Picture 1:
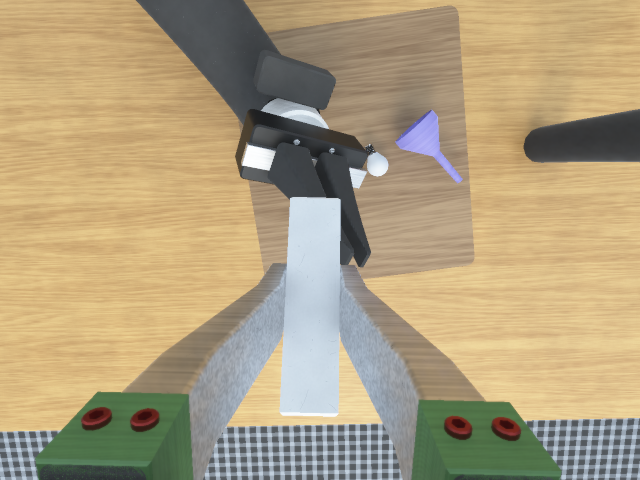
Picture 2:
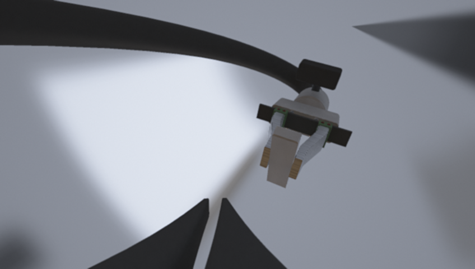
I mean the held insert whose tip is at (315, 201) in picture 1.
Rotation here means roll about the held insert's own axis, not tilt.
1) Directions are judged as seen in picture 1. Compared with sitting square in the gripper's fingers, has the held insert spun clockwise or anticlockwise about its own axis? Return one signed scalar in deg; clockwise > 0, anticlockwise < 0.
0

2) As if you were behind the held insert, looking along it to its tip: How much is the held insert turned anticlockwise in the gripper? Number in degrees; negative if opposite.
0
